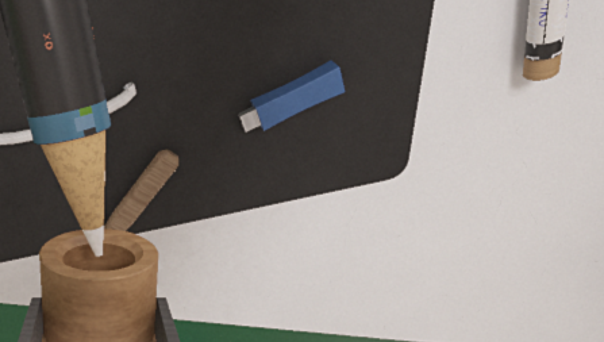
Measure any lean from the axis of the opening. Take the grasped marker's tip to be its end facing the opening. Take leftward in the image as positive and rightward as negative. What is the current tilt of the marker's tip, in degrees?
-11.7°
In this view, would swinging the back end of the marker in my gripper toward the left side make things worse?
Yes
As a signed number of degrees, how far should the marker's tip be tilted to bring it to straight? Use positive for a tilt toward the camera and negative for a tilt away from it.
-4.0°
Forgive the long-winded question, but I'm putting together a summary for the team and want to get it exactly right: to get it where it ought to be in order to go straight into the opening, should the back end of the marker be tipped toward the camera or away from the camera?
Toward
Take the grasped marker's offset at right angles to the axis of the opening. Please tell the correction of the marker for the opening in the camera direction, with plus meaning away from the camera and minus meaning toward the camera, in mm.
+5.6 mm
